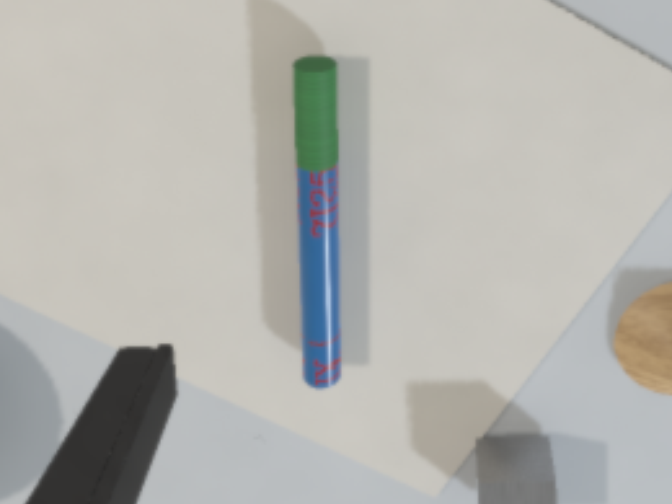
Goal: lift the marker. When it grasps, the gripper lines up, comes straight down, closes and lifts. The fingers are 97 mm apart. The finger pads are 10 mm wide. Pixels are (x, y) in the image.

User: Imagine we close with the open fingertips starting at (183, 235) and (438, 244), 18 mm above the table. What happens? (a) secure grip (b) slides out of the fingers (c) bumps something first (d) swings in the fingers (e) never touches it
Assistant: e
